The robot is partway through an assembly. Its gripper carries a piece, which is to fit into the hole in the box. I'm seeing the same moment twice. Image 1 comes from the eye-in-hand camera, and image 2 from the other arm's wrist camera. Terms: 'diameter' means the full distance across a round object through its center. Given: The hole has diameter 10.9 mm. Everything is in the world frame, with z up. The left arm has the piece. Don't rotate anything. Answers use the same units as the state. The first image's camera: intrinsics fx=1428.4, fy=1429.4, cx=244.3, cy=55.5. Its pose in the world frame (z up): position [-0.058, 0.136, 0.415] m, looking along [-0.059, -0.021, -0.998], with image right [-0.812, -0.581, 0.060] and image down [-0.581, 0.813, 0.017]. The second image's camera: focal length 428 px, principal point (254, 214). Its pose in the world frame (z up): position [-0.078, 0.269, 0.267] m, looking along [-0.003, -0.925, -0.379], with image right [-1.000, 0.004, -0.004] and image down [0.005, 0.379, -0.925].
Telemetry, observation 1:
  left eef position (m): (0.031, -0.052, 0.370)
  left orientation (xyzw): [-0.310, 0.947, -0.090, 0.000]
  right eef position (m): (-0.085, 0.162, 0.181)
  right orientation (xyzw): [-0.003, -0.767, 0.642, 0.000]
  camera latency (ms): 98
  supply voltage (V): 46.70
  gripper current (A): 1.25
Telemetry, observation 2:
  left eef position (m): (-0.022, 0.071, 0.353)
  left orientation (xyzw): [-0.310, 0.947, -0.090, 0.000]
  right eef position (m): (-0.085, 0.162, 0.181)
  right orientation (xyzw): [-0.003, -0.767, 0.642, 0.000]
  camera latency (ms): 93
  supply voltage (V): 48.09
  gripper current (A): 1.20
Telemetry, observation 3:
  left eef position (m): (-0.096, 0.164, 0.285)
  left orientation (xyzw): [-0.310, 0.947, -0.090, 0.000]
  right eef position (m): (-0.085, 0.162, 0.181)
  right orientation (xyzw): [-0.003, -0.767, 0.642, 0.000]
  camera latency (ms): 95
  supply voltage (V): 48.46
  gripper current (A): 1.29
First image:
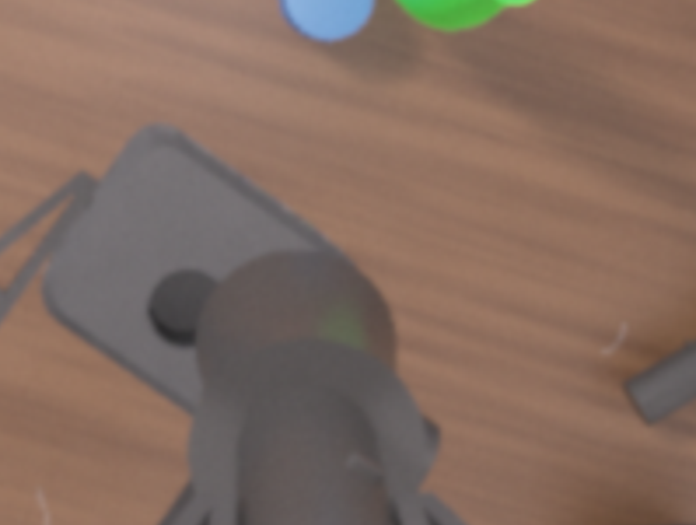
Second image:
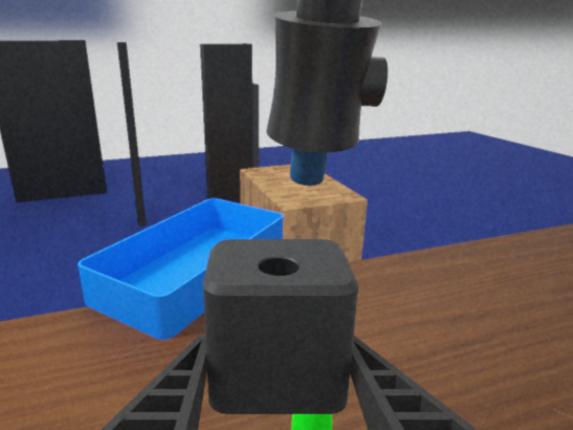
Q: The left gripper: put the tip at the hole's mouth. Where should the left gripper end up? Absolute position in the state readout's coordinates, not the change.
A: (-0.088, 0.175, 0.264)
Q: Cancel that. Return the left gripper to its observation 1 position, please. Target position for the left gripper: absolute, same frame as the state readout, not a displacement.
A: (0.031, -0.052, 0.370)
